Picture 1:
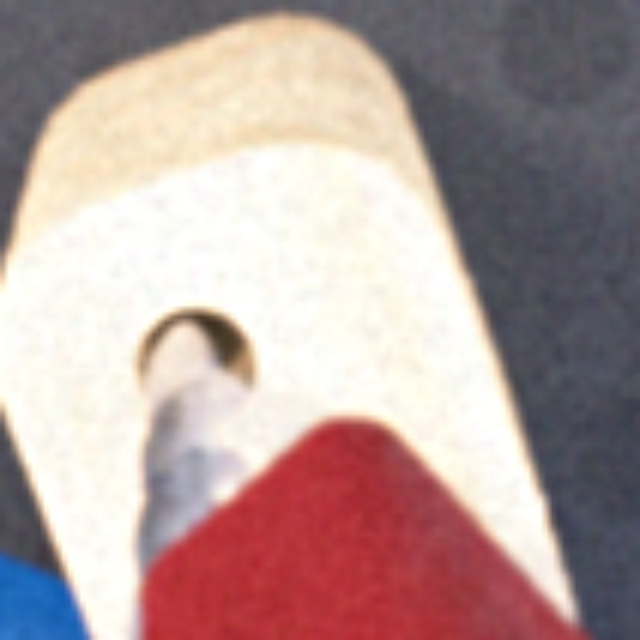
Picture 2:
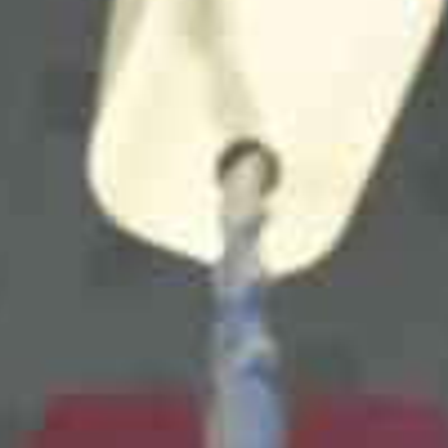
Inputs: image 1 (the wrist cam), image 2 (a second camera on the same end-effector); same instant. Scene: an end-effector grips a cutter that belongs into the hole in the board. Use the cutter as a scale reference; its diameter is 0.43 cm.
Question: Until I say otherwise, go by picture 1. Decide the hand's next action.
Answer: It's lined up and straight, so guide it straight in.
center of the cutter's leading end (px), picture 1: [196, 371]
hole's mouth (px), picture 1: [196, 365]
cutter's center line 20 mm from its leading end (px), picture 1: [193, 501]
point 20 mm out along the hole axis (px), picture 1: [192, 493]
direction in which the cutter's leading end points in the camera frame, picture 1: [-0.02, -0.24, 0.97]
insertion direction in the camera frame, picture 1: [-0.02, -0.24, 0.97]
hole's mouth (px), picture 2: [247, 171]
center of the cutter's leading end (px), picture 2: [247, 176]
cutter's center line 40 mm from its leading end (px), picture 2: [244, 440]
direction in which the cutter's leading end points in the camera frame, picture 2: [0.03, -0.45, 0.89]
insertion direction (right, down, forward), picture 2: [0.03, -0.45, 0.89]
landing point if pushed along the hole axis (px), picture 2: [247, 170]
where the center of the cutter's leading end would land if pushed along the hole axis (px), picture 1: [196, 365]
